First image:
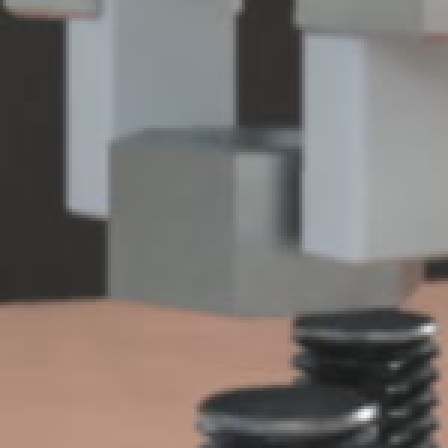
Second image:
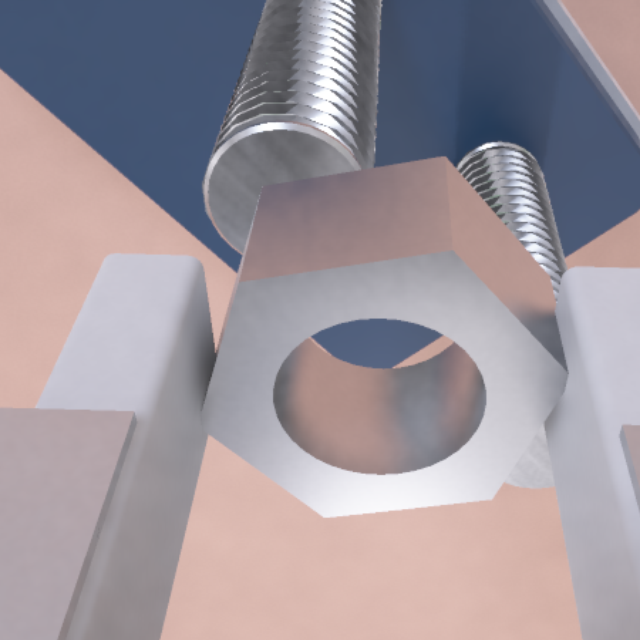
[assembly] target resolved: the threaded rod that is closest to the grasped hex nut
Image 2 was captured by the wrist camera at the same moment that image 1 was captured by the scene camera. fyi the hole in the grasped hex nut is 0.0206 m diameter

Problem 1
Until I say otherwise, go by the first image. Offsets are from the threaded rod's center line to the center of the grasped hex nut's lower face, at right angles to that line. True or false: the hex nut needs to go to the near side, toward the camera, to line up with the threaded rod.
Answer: True

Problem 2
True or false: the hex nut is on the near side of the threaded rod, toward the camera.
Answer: False
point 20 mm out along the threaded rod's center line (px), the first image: (289, 214)
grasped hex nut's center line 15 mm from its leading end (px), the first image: (271, 156)
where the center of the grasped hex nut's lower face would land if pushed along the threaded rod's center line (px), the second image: (383, 250)
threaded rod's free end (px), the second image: (286, 203)
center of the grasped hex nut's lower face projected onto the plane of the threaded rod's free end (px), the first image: (269, 378)
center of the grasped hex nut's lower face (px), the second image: (382, 298)
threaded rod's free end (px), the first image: (288, 402)
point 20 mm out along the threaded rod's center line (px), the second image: (266, 307)
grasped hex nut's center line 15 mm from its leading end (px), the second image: (380, 389)
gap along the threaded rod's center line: 9.9 mm
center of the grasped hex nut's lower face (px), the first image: (270, 291)

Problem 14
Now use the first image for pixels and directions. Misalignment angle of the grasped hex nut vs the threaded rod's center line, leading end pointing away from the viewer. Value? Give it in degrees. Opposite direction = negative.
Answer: 0
